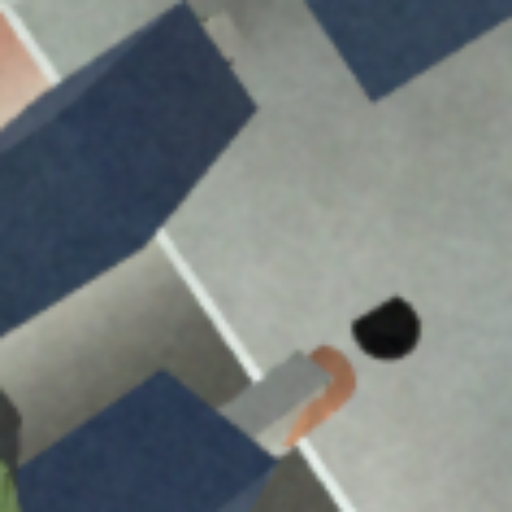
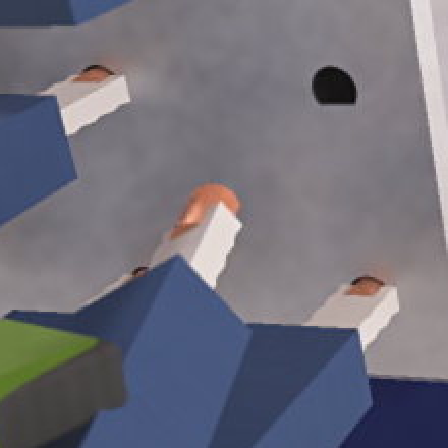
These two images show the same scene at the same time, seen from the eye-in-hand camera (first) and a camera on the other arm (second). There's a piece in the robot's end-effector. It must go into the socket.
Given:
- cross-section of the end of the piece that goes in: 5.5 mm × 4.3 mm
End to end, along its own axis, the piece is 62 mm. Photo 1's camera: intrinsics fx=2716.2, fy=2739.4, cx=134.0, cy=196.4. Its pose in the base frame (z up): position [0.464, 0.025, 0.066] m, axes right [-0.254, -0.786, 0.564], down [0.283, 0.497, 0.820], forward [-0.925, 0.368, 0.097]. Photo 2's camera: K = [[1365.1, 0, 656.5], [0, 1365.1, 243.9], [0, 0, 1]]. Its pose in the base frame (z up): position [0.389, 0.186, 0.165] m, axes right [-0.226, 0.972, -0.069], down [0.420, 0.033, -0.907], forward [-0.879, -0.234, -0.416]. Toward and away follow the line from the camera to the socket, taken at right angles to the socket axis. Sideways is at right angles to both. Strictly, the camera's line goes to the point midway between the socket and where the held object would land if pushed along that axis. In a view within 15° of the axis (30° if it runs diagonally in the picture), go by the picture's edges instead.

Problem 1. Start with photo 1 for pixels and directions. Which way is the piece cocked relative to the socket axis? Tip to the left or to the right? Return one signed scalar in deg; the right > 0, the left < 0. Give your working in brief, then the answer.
Tip at (326, 375)
20 mm back along its center line: (206, 467)
If it were straight, that would be at (276, 468)
The difference has a component of 63.2 px to the left
At about 13.5 px/mm, that's 63.2 / 13.5 = 4.7 mm
Its back end leans asin(4.7 / 20) = 14° that way, so its tip points to the right
Answer: 14
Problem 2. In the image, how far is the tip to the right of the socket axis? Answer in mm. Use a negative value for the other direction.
-2.6
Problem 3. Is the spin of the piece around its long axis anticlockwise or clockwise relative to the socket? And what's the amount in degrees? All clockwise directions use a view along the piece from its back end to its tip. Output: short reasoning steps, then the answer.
Across its tip, its midline runs from (305, 359) to (347, 391)
Matched to the socket, that would run from (312, 352) to (340, 398)
So it's rolled about 26° anticlockwise
Answer: 26 degrees anticlockwise
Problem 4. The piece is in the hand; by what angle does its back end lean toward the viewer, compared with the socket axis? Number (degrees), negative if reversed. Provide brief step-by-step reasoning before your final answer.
Tip at (326, 375)
20 mm back along its center line: (206, 467)
If it were straight, that would be at (276, 468)
The difference has a component of 37.4 px away from the viewer
At about 12.26 px/mm, that's 37.4 / 12.26 = 3.1 mm
Its back end leans asin(3.1 / 20) = 9° that way, so its tip points toward the viewer
Answer: -9
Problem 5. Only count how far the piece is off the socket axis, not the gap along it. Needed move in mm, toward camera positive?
-4.6 mm
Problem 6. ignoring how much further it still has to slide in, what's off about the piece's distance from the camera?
it's too close
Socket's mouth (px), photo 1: (385, 327)
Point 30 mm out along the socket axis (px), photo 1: (324, 449)
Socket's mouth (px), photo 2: (334, 90)
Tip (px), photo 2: (215, 203)
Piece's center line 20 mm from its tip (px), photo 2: (167, 302)
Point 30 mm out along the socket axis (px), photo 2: (215, 177)
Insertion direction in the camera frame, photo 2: [0.23, -0.42, 0.88]
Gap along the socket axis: 27.2 mm
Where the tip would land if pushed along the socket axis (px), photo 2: (321, 122)
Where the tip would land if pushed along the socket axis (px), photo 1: (382, 271)
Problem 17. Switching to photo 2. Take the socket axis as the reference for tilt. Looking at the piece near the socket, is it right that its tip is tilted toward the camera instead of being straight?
No
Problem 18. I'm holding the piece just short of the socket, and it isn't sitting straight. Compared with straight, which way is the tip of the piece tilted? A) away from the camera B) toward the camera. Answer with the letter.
A
